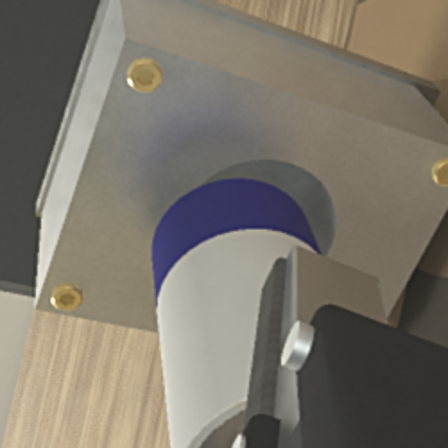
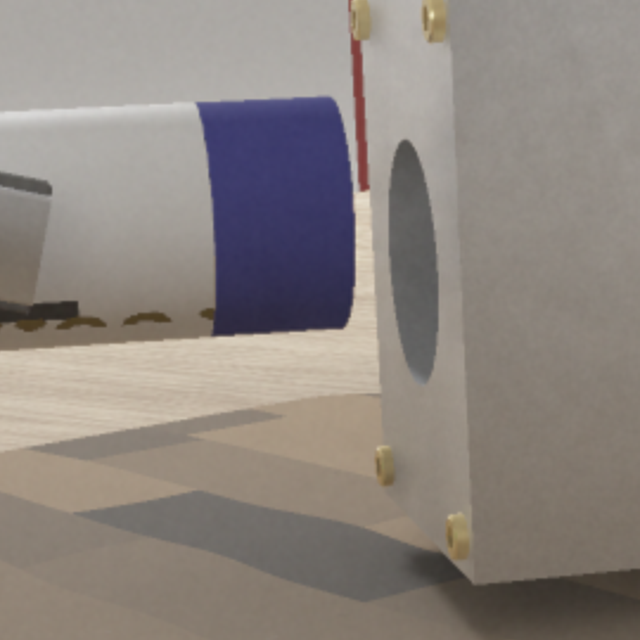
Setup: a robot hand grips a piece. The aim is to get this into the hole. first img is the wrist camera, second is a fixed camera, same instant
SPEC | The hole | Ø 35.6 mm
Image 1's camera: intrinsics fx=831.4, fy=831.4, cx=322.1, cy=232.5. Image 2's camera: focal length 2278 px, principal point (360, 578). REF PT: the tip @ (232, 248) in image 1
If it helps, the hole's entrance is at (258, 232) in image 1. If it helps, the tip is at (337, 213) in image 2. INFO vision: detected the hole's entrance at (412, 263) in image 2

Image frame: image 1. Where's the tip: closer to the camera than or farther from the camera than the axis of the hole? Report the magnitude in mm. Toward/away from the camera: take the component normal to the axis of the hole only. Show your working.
Image 1: tip at (232, 248), hole at (258, 232)
Image 2: tip at (337, 213), hole at (412, 263)
Let g be the gap along the axis, d the offset away from image 1's camera, and s the offset to the right in image 1
s ≈ -6.3 mm
In image 1 it looks 1.4 mm out along the axis: 0.54 g + 0.84 d + 0.03 s = 1.4
In image 2 it looks 10.1 mm out along the axis: 0.98 g + 0.17 d - 0.1 s = 10.1
Solving: g = 10.5 mm, d = -4.9 mm
=> 4.9 mm closer

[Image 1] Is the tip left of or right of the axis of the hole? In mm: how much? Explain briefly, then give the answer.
Tip at (232, 248), hole at (258, 232)
Gap along the axis ≈ 10.6 mm
Pushed straight in, it lands at (225, 222)
Its miss has a component of 28.9 px left
Scale that way ≈ 4.6 px/mm
Offset = 28.9 / 4.6 = 6.3 mm
=> 6.3 mm left
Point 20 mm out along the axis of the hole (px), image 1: (276, 283)
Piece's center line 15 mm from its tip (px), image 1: (243, 290)
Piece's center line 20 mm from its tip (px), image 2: (198, 221)
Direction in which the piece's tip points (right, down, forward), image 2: [0.98, -0.08, 0.15]
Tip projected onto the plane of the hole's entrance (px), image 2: (409, 208)

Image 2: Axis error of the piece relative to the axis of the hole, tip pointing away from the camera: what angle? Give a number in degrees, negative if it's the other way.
0

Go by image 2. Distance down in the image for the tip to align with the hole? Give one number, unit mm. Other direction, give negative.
7.9

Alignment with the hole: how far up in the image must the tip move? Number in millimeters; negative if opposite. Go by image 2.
-7.9
